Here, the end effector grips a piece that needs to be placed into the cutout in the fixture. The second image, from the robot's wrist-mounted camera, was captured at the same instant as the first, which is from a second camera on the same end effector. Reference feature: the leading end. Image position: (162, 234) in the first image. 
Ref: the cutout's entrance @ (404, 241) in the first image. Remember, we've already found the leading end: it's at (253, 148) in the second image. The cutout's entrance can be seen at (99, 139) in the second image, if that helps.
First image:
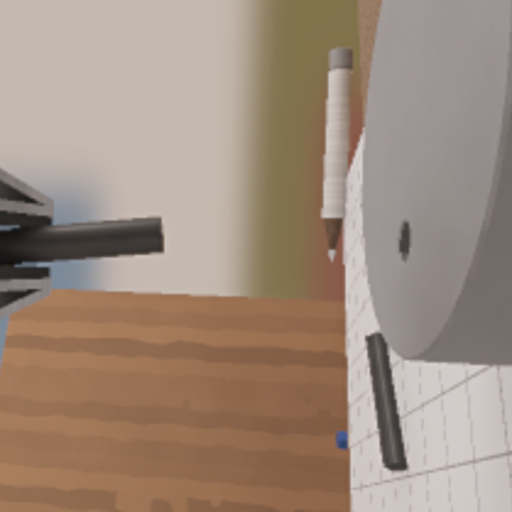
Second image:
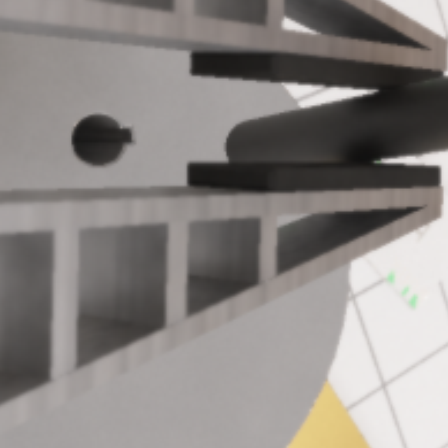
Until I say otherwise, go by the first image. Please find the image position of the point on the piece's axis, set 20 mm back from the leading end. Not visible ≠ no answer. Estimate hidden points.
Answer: (62, 242)
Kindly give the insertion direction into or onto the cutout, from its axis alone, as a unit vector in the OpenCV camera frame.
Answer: [0.99, 0.04, -0.14]
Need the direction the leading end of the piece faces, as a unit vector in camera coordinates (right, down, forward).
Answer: [0.99, -0.07, -0.08]
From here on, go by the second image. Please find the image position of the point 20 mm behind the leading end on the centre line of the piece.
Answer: (333, 134)
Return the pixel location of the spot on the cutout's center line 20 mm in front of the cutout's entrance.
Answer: (160, 143)
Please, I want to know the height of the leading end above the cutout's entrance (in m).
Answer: 0.0454
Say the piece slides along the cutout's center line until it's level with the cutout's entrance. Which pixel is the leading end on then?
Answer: (99, 139)
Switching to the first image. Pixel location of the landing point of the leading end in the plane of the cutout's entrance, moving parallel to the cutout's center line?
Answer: (404, 241)
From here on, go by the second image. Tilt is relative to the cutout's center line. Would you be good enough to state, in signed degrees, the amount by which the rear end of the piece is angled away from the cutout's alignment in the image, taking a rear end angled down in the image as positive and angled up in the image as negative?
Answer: -6°
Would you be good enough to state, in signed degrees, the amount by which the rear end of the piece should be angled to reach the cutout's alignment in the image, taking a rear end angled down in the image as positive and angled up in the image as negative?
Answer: +6°
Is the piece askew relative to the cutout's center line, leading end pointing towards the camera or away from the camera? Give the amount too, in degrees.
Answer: 4 degrees away
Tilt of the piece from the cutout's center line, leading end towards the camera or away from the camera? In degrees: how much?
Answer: 4 degrees away
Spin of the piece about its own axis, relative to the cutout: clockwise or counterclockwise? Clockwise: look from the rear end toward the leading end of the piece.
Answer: clockwise
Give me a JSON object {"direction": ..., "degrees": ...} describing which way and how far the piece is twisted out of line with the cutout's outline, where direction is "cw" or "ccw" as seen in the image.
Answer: {"direction": "cw", "degrees": 10}
